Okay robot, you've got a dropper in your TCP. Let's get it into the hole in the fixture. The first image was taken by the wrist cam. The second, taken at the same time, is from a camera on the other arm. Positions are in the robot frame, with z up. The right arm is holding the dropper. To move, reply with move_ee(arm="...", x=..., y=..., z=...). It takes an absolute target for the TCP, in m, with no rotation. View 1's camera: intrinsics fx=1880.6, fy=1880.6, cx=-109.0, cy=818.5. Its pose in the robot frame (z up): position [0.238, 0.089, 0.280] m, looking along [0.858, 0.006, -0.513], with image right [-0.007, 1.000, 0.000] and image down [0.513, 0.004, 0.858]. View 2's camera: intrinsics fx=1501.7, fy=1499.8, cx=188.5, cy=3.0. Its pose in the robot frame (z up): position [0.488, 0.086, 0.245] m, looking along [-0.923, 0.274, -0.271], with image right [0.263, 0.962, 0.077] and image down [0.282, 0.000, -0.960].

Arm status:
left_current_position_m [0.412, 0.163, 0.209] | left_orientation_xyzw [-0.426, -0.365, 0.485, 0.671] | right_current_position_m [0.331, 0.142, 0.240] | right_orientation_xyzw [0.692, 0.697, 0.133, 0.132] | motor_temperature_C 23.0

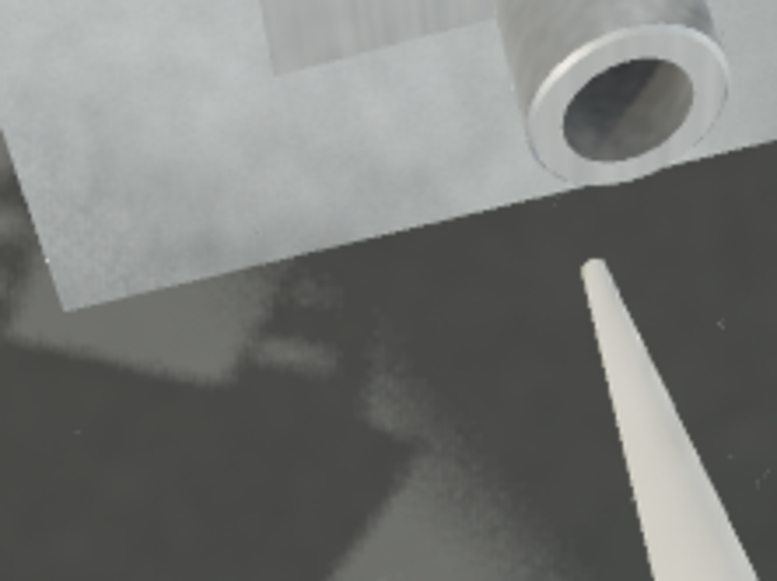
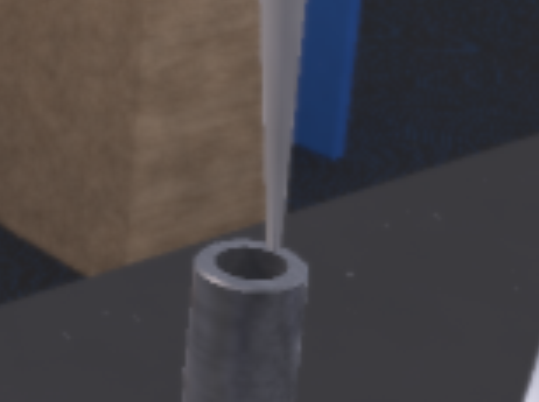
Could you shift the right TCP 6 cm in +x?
move_ee(arm="right", x=0.391, y=0.142, z=0.240)
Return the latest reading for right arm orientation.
[0.692, 0.697, 0.133, 0.132]
